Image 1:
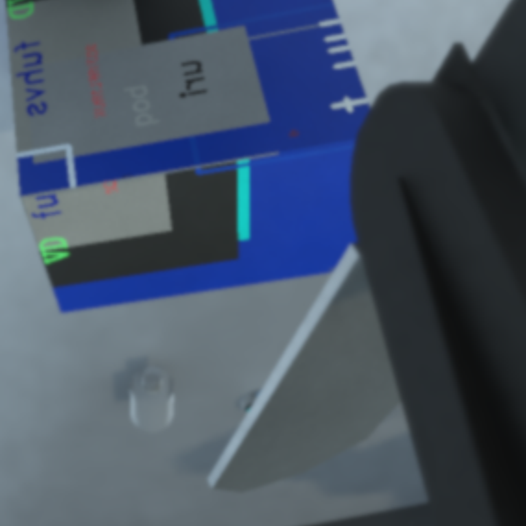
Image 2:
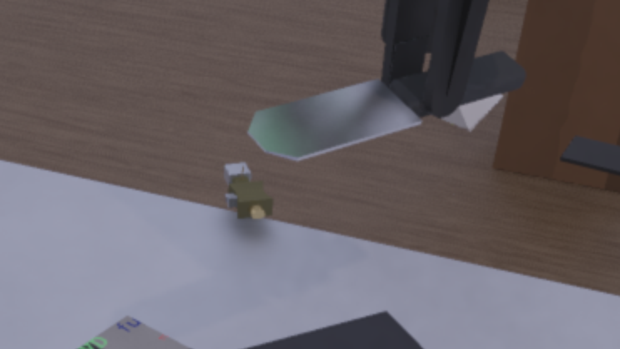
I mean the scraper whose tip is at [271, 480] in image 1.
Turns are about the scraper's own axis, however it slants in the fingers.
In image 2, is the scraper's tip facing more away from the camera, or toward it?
Toward
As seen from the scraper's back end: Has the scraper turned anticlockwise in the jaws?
Yes
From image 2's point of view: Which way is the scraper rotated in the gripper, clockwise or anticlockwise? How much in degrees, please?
Clockwise, 15.6°
